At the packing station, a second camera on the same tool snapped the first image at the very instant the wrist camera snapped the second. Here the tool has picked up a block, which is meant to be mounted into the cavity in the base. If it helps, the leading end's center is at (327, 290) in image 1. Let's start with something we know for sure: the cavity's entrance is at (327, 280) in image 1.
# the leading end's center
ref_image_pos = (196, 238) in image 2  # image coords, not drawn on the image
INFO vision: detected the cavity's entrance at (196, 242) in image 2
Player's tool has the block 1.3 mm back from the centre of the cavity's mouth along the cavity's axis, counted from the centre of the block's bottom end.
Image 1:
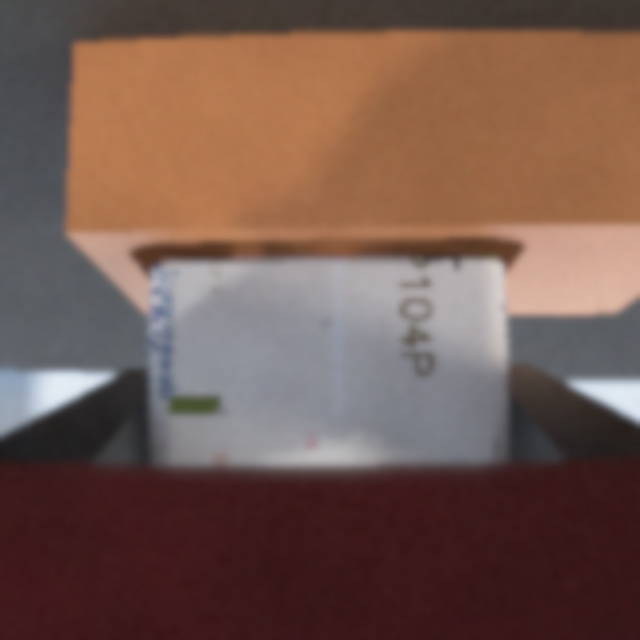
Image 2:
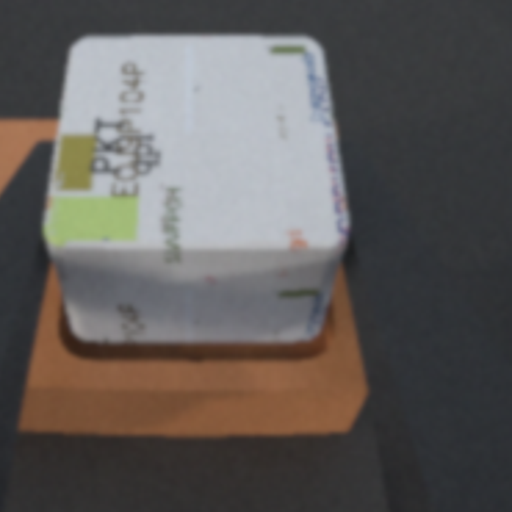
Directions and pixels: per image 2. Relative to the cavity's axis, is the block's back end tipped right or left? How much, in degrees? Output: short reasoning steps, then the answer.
Leading end at (196, 238)
30 mm back along its center line: (196, 129)
If it were straight, that would be at (196, 129)
The difference has a component of 0.0 px left
At about 6.65 px/mm, that's 0.0 / 6.65 = 0.0 mm
Its back end leans asin(0.0 / 30) = 0° that way
Answer: 0°

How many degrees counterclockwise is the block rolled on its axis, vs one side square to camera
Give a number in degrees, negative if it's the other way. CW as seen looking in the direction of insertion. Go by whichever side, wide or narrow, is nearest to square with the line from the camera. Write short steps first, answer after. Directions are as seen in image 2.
Across its leading end, its midline runs from (84, 237) to (308, 237)
Square to the camera, that would run from (84, 237) to (308, 237)
So it's rolled about 0°
Answer: 0

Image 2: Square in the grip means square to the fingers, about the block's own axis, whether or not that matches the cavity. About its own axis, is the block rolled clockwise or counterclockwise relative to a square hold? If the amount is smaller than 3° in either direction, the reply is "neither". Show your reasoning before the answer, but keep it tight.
Across its leading end, its midline runs from (84, 237) to (308, 237)
Square in the fingers, that would run from (84, 237) to (308, 237)
So it's rolled about 0°
Answer: neither

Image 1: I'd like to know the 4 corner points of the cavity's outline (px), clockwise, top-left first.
(119, 243), (534, 236), (479, 308), (176, 312)

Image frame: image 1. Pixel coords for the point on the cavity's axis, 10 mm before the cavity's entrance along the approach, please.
(328, 354)

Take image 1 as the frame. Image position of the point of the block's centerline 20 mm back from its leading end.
(328, 440)

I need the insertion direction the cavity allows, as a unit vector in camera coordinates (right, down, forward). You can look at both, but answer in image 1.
[0.01, -0.98, 0.19]

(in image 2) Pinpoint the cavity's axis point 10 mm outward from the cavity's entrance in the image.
(196, 211)

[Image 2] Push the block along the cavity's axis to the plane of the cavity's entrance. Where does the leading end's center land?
(196, 242)

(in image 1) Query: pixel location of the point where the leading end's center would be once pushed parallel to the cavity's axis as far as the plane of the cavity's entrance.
(327, 280)
